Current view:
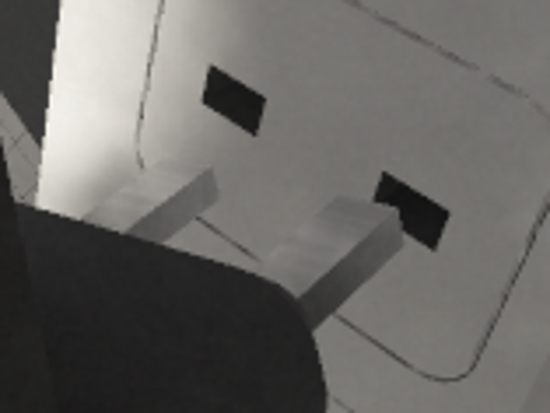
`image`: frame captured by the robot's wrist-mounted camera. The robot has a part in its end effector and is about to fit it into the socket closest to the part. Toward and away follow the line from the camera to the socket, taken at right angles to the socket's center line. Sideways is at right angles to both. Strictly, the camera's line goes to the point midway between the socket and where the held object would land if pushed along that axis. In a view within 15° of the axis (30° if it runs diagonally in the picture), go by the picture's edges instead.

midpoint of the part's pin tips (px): (279, 194)
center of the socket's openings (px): (317, 153)
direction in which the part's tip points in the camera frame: [0.69, -0.44, 0.57]
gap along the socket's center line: 7 mm
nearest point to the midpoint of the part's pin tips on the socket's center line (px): (274, 183)
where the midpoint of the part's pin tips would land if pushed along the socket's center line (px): (321, 163)

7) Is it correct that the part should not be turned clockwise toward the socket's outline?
No

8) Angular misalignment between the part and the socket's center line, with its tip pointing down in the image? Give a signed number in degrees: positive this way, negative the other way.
-2

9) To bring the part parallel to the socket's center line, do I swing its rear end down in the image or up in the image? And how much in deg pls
up, 2°

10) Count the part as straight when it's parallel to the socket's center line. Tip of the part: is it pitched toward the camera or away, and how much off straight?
Toward, 4°

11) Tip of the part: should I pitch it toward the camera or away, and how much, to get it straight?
Away, 4°
